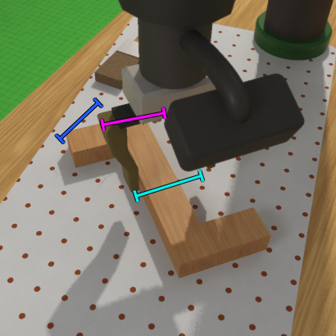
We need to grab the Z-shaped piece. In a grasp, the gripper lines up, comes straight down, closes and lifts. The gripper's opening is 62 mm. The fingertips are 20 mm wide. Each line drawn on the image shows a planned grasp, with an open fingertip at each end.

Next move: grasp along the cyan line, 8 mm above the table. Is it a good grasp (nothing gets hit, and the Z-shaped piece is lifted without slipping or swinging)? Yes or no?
Yes
